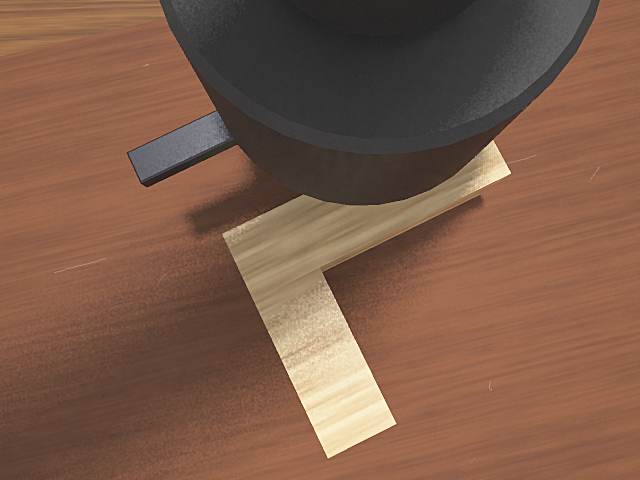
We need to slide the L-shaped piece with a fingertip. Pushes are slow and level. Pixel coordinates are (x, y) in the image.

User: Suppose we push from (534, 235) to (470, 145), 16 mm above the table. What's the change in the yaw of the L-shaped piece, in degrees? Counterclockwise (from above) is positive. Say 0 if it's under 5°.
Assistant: 18
